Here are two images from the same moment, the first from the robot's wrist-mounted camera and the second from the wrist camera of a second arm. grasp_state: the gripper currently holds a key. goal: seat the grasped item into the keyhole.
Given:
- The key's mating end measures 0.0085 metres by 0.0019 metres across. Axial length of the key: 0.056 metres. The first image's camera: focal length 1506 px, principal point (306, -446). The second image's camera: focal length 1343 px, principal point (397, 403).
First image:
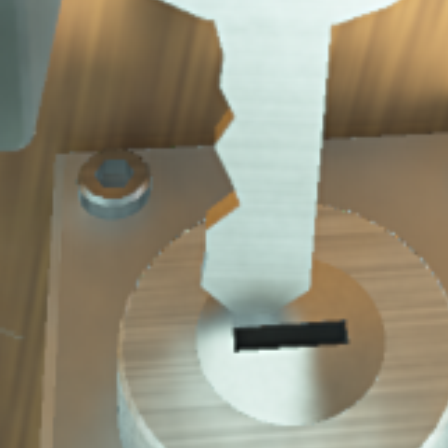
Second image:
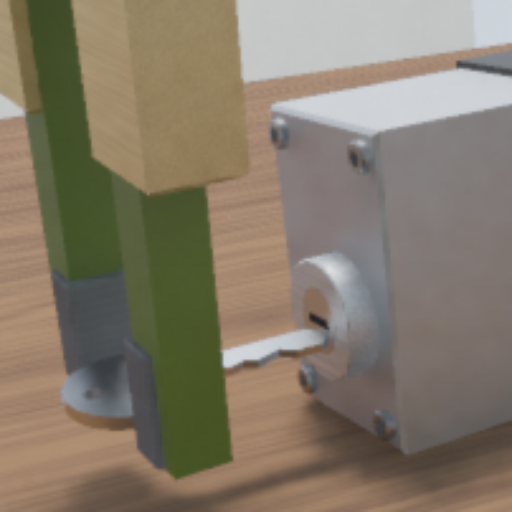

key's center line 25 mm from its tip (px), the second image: (215, 367)
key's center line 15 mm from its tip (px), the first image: (260, 160)
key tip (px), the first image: (252, 304)
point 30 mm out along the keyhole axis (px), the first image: (306, 27)
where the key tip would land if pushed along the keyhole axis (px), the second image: (326, 337)
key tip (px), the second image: (325, 337)
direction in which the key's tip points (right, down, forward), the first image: [-0.06, 0.91, 0.41]
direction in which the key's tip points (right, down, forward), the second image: [0.86, -0.26, 0.44]
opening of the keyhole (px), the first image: (290, 336)

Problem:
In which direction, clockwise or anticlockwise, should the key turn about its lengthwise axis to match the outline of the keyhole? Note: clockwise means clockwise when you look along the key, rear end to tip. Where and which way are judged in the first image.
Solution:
anticlockwise

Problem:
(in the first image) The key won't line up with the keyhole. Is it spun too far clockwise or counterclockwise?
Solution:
It's spun 6.1° too far clockwise.
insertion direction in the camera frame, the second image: [0.85, -0.27, 0.45]

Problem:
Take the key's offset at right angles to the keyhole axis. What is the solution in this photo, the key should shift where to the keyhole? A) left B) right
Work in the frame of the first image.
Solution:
B

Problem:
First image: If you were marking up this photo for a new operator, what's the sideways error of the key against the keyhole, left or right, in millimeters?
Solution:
Left, 3.1 mm
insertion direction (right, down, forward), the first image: [-0.04, 0.91, 0.41]
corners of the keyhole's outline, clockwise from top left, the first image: (232, 327), (345, 320), (349, 344), (234, 352)

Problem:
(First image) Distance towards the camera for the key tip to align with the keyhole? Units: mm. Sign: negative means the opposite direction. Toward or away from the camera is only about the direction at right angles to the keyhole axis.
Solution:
2.5

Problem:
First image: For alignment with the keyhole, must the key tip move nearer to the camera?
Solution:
yes
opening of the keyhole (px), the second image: (319, 321)
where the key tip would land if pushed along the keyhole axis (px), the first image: (252, 306)
